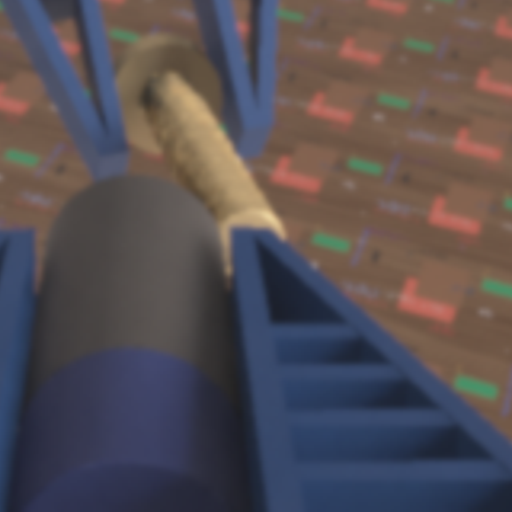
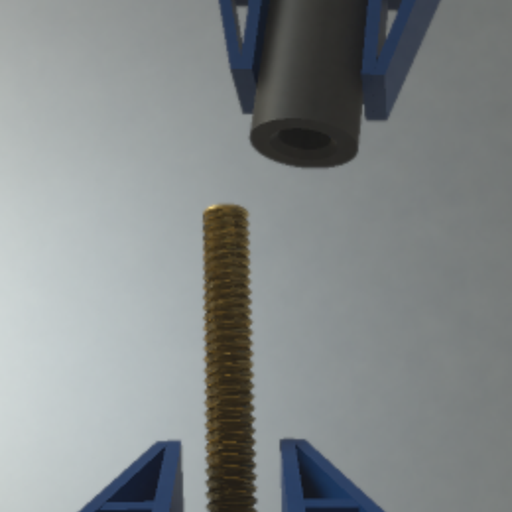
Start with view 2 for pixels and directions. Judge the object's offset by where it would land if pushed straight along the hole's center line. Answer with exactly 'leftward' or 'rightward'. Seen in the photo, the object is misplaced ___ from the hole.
leftward

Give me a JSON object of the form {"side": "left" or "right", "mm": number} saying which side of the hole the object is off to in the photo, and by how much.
{"side": "left", "mm": 8}

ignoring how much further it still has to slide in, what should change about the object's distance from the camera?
make it closer

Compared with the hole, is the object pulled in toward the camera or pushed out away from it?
Pushed out

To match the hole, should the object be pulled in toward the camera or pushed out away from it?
Pulled in

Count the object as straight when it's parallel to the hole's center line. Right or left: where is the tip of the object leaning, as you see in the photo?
left

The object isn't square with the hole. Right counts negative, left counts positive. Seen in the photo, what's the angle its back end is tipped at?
-9°

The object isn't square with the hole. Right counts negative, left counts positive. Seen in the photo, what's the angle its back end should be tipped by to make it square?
9°
